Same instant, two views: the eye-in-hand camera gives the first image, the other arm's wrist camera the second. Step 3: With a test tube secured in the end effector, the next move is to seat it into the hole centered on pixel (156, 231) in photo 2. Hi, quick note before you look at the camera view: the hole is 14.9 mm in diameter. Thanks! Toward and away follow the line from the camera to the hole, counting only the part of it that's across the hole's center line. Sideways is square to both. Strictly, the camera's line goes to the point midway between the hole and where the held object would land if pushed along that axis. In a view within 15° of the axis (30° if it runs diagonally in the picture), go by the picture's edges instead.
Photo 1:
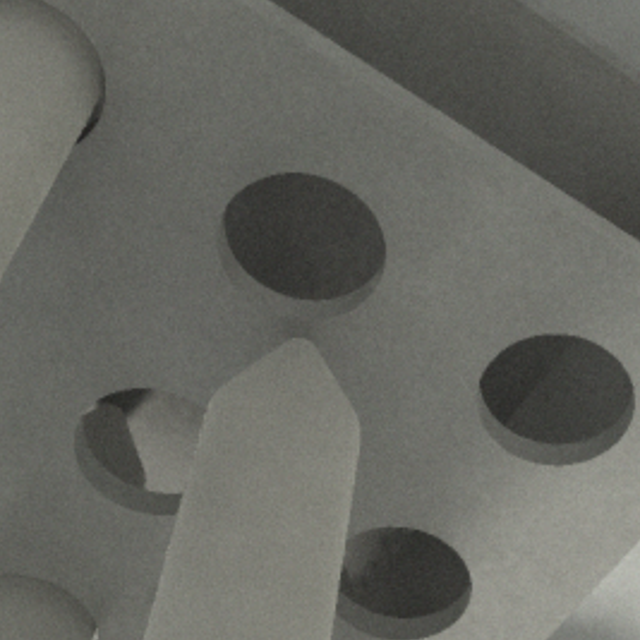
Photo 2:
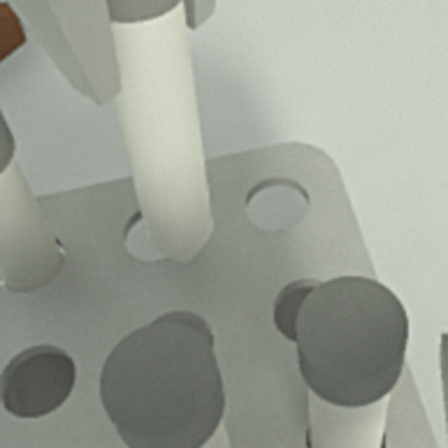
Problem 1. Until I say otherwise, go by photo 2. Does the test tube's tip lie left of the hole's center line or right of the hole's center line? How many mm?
4.5 mm right
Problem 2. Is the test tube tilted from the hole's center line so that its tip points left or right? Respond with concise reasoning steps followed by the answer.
Tip at [185, 256]
50 mm back along its center line: [157, 109]
If it were straight, that would be at [146, 107]
The difference has a component of 9.9 px right
At about 6.03 px/mm, that's 9.9 / 6.03 = 1.6 mm
Its back end leans asin(1.6 / 50) = 2° that way, so its tip points left
Answer: left
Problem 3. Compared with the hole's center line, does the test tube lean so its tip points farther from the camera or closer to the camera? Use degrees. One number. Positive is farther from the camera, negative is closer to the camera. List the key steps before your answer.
Tip at [185, 256]
50 mm back along its center line: [157, 109]
If it were straight, that would be at [146, 107]
The difference has a component of 4.5 px closer to the camera
At about 4.44 px/mm, that's 4.5 / 4.44 = 1.0 mm
Its back end leans asin(1.0 / 50) = 1° that way, so its tip points farther from the camera
Answer: 1
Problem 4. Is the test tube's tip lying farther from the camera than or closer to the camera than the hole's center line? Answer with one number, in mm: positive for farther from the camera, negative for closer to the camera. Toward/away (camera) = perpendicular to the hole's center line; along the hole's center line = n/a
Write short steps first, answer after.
Photo 2: tip at [185, 256], hole at [156, 231]
Photo 1: tip at [299, 353], hole at [301, 248]
Let g be the gap along the axis, d the offset away from photo 2's camera, and s the offset to the right in photo 2
s ≈ 4.5 mm
In photo 2 it looks -6.9 mm out along the axis: 0.55 g + 0.84 d - 0.02 s = -6.9
In photo 1 it looks 9.2 mm out along the axis: 0.51 g - 0.84 d + 0.19 s = 9.2
Solving: g = 1.4 mm, d = -9.1 mm
Answer: -9.1
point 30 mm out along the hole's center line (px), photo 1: [246, 442]
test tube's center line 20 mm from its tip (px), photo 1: [270, 489]
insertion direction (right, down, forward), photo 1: [-0.01, -0.57, 0.82]
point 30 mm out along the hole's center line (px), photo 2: [132, 150]
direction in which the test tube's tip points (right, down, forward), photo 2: [-0.04, 0.62, 0.78]
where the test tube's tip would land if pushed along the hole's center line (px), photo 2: [186, 259]
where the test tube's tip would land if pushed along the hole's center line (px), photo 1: [301, 344]
